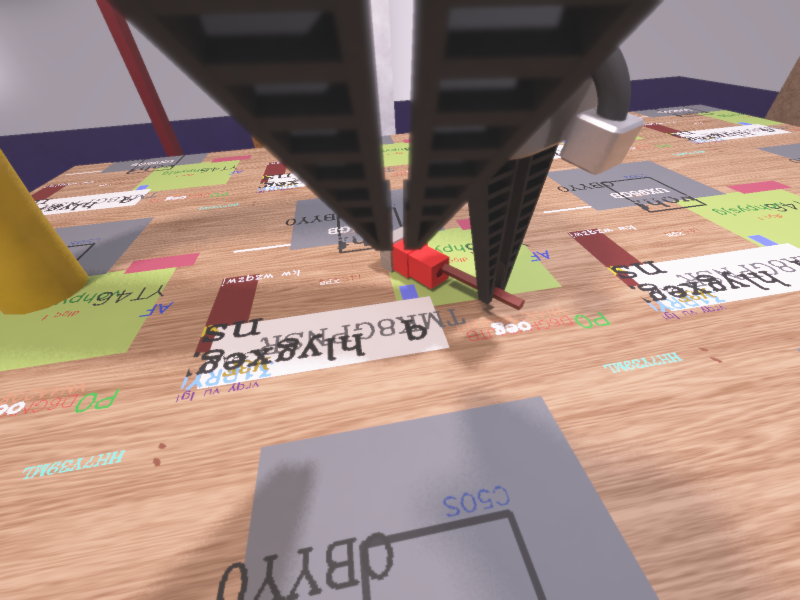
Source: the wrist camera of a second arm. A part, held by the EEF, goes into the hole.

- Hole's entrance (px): (440, 273)
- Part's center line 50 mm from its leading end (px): (491, 290)
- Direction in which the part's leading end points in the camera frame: [-0.71, -0.43, 0.56]
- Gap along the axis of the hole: 2.5 mm
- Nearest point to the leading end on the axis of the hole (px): (442, 274)
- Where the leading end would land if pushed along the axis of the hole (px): (443, 266)
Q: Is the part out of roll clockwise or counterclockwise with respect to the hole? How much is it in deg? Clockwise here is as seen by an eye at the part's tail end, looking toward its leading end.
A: Can't tell exactly from this view: somewhere between 10 degrees clockwise and 31 degrees counterclockwise. A closer look or another angle would help.
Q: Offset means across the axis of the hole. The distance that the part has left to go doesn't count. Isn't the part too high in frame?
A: Yes
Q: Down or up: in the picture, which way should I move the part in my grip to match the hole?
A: down
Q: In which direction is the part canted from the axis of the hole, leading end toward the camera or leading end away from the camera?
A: Toward
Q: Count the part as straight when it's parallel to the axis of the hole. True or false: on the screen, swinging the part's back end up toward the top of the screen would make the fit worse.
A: True
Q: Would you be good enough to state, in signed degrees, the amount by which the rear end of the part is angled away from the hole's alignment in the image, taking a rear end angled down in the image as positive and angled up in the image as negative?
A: -2°
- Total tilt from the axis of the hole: 4 degrees
